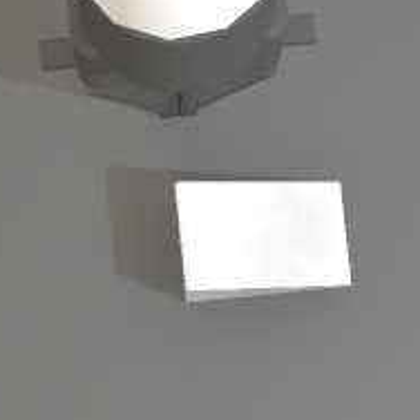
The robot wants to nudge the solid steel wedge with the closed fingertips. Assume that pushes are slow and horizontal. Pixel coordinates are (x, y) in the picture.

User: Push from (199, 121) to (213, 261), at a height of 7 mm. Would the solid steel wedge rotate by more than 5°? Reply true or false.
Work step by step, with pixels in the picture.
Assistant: In the picture, it goes mostly down.
The center of mass is at (240, 240).
The push's line passes left of the center of mass.
Pushing down, left of the center of mass, turns it counterclockwise.
Answer: true
